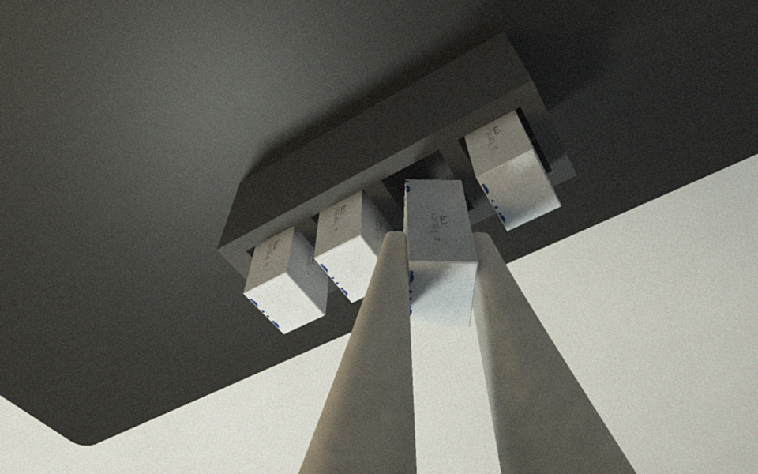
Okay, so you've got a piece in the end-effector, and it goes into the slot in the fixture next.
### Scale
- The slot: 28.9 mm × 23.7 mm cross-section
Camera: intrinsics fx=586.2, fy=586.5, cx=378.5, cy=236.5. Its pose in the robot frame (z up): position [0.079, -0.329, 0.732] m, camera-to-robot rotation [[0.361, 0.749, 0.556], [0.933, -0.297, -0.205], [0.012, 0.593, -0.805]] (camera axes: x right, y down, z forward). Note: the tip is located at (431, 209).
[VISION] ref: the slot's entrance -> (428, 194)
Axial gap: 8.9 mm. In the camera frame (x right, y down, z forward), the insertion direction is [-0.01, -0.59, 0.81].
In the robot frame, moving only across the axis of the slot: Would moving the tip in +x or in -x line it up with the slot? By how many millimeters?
-x, 0.6 mm
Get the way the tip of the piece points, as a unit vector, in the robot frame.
[0.04, 0.01, -1.00]
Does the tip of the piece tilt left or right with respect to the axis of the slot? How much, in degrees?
Right, 1°
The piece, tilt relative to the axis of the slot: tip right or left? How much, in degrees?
Right, 1°
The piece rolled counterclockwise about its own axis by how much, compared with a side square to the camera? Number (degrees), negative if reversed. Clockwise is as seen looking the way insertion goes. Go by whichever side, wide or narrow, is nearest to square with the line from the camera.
-9
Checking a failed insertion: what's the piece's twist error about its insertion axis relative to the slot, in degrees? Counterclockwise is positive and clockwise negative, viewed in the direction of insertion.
-31°
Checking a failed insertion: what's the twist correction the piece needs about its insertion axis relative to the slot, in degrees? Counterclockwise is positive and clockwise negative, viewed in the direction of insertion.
31°
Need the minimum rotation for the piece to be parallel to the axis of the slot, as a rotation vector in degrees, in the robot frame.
[-1, 2, 0]
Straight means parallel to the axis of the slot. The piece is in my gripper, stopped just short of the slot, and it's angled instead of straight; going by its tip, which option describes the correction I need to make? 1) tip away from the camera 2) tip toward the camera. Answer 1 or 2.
2
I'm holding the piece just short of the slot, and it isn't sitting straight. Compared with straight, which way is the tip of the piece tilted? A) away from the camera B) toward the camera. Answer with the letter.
A
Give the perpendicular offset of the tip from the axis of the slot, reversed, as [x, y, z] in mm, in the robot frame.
[-0.6, -0.1, 0.0]
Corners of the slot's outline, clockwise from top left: (380, 180), (438, 149), (474, 208), (419, 235)
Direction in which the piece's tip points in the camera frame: [0.01, -0.57, 0.82]
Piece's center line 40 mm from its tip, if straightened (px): (442, 282)
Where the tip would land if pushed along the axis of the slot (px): (429, 195)
